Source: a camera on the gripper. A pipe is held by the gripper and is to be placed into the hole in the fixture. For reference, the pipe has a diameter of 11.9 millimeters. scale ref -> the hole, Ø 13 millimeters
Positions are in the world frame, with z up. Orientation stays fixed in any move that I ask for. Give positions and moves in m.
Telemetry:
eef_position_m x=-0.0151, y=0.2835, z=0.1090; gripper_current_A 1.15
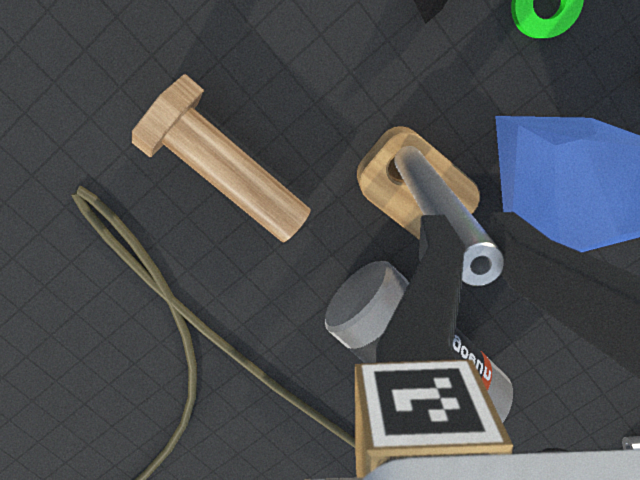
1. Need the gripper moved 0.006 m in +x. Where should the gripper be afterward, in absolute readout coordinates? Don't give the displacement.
x=-0.0091, y=0.2835, z=0.1090
